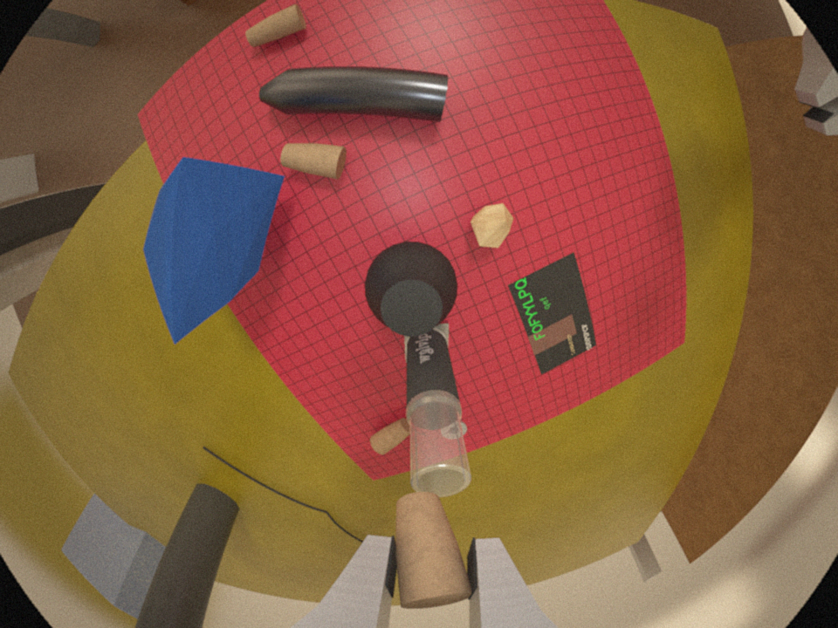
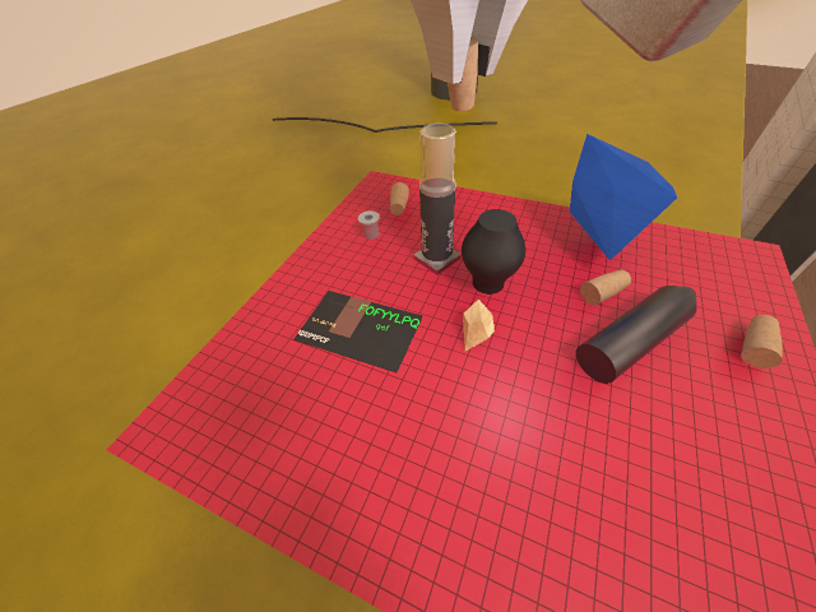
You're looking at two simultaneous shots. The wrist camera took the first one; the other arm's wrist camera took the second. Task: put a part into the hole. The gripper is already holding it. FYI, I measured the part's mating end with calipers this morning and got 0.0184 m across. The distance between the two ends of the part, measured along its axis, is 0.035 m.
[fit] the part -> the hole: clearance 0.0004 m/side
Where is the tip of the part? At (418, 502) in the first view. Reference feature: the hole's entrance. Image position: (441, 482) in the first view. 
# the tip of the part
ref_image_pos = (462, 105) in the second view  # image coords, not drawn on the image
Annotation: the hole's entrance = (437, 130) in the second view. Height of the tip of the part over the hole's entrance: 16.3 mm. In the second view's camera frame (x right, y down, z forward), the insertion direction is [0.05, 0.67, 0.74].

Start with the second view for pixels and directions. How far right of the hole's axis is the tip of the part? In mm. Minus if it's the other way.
16

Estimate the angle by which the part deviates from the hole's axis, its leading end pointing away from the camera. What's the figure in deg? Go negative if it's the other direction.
4

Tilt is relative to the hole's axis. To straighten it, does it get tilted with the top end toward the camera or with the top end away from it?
Top away

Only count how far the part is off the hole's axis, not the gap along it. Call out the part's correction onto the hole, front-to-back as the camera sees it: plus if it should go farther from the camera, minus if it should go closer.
+2 mm

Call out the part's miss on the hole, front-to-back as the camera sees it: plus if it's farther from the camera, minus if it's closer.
-2 mm

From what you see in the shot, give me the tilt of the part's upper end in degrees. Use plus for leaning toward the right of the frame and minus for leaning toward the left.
-5°

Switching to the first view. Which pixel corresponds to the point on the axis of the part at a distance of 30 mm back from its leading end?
(434, 586)

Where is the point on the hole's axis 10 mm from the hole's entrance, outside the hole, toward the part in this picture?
(443, 503)

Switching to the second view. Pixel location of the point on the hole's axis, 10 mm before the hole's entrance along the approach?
(437, 115)

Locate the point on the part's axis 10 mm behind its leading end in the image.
(462, 89)

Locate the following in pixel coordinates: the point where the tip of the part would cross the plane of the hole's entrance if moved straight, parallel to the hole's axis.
(461, 131)

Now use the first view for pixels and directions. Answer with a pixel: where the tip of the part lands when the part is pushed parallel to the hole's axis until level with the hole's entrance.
(416, 465)

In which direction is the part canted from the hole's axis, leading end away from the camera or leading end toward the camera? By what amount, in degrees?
Toward, 1 degree

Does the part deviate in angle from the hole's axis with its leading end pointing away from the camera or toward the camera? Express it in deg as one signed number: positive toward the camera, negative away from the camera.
1
